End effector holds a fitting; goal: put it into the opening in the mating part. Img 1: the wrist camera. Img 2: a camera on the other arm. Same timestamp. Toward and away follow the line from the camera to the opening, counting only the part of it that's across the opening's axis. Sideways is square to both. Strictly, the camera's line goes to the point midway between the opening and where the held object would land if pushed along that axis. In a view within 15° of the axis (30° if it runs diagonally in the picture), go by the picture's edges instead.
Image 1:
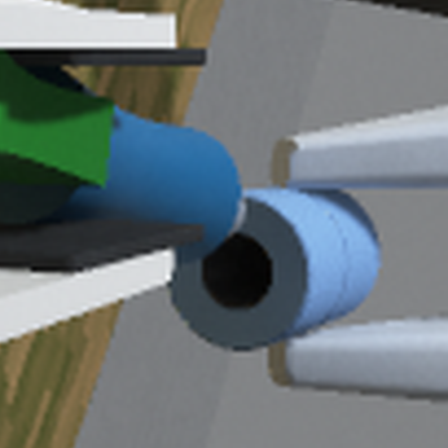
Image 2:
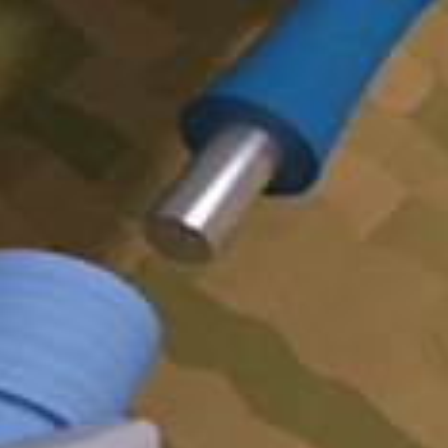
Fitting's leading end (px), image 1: (215, 209)
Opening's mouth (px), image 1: (236, 271)
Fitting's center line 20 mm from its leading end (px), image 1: (137, 181)
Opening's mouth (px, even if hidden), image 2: (52, 312)
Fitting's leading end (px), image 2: (177, 240)
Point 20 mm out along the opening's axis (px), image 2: (159, 129)
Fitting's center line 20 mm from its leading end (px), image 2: (302, 77)
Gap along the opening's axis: 7.1 mm
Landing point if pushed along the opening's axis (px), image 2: (140, 311)
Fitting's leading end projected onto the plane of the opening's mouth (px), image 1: (240, 205)
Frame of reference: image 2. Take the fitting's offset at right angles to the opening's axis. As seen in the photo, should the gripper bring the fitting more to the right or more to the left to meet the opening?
It should bring it more to the left.
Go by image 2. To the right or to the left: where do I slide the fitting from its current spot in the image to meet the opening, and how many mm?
To the left, 5.7 mm
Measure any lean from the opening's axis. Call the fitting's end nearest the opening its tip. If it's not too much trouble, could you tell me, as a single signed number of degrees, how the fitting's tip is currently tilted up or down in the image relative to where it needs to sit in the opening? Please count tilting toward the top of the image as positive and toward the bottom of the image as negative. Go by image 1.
-10°
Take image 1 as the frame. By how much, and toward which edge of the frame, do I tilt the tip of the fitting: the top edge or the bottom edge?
10° toward the top edge
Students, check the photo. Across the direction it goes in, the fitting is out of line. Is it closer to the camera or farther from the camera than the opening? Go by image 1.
Closer
